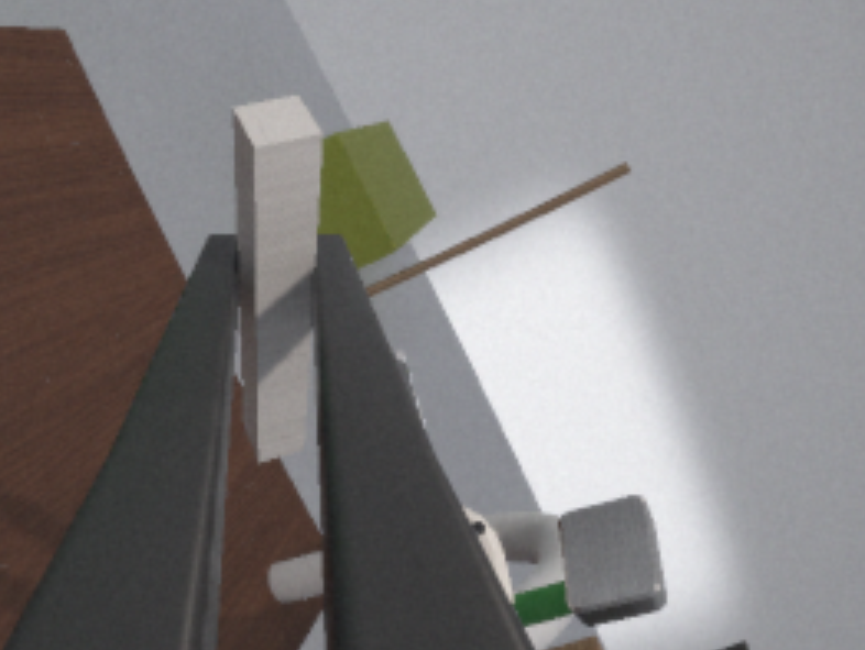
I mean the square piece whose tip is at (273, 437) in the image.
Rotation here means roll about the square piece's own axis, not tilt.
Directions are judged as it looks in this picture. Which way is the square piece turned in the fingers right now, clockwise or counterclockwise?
Counterclockwise

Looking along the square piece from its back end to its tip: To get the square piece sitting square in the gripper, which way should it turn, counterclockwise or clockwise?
Clockwise

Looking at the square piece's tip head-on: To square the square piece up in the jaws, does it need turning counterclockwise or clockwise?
Counterclockwise
